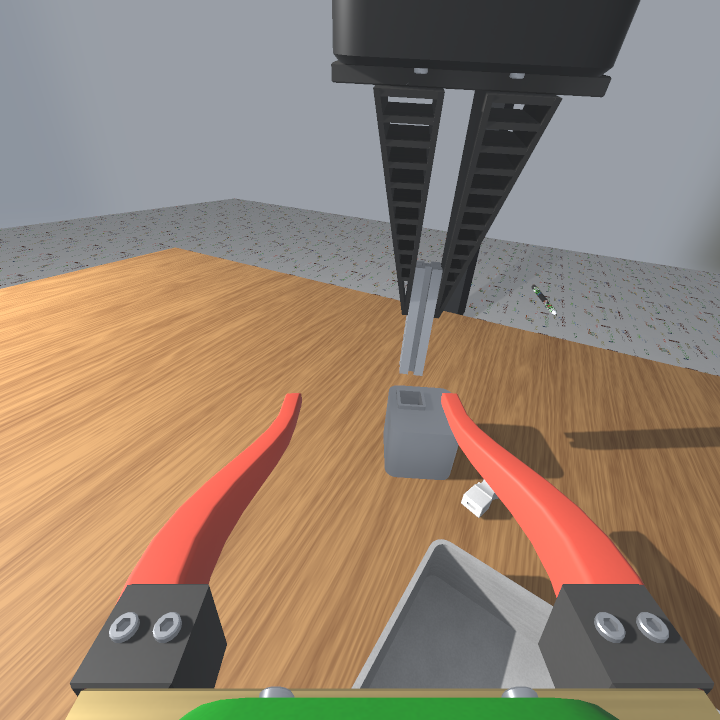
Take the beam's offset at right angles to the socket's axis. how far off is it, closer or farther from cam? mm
closer, 4.3 mm

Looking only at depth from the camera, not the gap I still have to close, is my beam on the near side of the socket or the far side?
It's on the near side.

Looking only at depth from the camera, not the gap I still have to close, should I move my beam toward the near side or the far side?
Toward the far side.

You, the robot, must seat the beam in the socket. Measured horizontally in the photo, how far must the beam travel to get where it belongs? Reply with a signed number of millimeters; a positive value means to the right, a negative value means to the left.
+3.6 mm
